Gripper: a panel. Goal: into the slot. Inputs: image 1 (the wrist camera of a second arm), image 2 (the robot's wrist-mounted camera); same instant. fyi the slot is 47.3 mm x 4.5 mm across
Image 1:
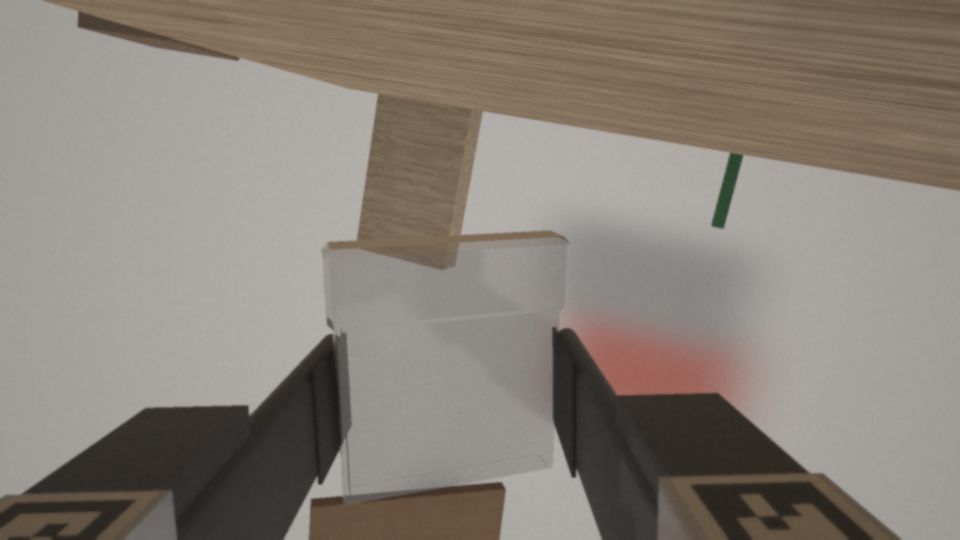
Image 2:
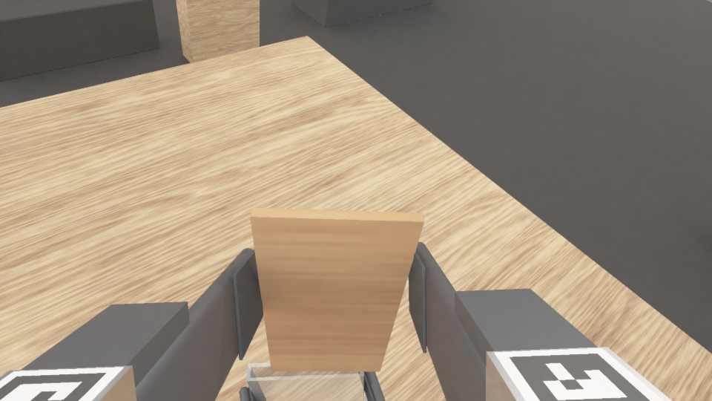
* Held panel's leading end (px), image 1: (412, 493)
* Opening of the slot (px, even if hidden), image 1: (450, 476)
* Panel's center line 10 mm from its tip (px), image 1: (409, 530)
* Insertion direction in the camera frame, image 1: [0.01, -0.97, -0.25]
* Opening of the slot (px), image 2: (305, 369)
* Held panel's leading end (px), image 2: (326, 367)
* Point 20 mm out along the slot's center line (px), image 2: (300, 349)
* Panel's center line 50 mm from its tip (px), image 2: (331, 308)
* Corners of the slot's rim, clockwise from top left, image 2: (251, 367), (359, 362), (360, 372), (249, 377)
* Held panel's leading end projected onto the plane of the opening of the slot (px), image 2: (326, 370)
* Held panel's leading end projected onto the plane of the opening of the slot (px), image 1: (412, 484)
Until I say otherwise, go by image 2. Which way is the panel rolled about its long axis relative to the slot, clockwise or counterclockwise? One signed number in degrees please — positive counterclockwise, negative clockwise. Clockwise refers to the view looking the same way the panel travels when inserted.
0
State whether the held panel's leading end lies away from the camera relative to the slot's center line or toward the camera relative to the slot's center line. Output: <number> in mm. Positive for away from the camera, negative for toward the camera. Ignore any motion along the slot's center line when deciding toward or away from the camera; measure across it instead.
-3
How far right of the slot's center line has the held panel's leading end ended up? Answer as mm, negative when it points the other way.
9
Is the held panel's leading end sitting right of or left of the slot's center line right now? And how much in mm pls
Right, 9 mm
